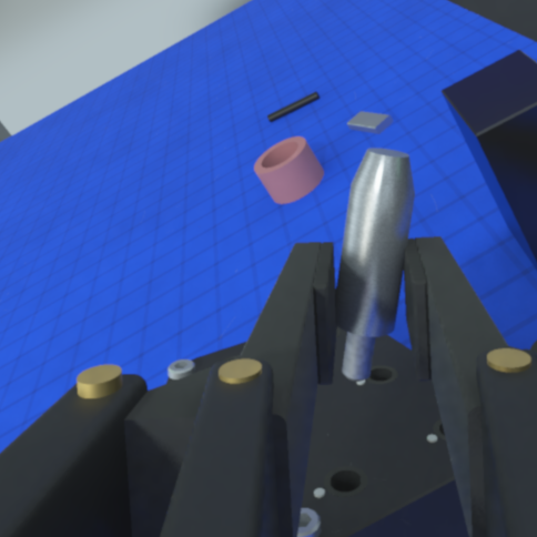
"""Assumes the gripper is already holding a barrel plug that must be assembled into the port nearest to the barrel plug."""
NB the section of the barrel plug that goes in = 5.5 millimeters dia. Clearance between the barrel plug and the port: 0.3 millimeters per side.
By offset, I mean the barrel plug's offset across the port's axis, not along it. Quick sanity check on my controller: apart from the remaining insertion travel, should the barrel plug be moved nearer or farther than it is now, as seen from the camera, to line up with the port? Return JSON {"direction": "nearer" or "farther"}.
{"direction": "nearer"}
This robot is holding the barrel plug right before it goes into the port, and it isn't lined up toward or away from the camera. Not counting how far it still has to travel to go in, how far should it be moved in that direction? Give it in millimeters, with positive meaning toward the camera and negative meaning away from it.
+1.9 mm
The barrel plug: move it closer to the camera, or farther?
Closer
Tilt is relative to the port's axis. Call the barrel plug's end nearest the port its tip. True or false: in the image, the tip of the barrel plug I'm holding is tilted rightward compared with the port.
False
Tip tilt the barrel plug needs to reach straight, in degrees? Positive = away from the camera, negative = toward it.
+2°
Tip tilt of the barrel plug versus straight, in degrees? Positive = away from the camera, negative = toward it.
-2°
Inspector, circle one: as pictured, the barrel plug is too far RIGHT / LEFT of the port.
Right
